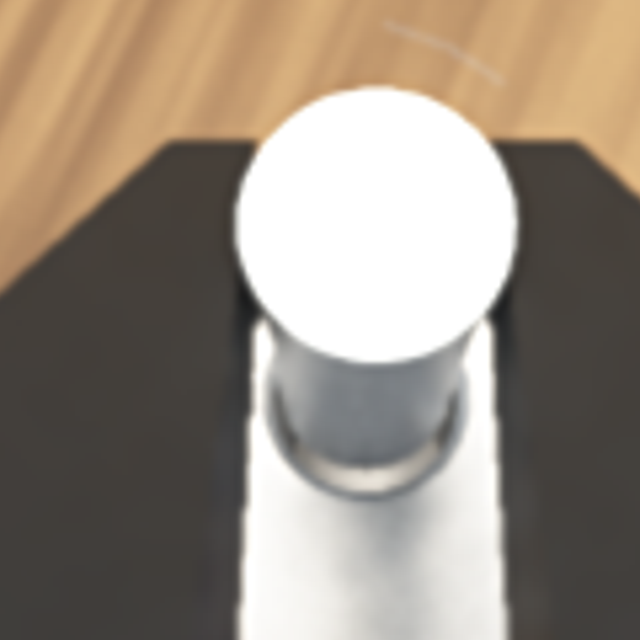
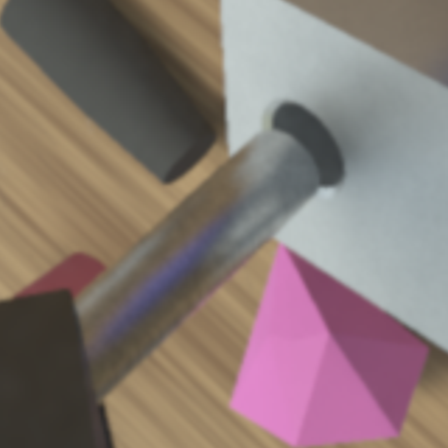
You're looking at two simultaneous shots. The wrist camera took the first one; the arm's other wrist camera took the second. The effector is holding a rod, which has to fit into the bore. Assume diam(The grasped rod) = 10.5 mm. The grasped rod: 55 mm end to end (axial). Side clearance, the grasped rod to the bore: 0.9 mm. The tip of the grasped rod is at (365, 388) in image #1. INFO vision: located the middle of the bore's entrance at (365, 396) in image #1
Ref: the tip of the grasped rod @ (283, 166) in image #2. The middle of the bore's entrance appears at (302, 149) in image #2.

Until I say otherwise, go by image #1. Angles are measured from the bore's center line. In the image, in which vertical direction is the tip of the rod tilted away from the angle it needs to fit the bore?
Up

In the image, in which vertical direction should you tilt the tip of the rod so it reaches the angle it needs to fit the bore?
Down

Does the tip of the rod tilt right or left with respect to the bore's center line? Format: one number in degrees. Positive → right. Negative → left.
-1

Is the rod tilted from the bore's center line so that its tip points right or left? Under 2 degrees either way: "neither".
neither
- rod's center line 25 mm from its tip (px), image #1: (369, 332)
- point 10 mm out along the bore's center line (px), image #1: (365, 353)
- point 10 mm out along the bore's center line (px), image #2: (245, 191)
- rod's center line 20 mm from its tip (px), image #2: (182, 260)
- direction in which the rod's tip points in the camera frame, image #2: [0.65, -0.61, 0.45]
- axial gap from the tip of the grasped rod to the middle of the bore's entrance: 3.9 mm
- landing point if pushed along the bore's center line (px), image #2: (305, 150)
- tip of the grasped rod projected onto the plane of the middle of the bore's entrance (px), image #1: (365, 403)
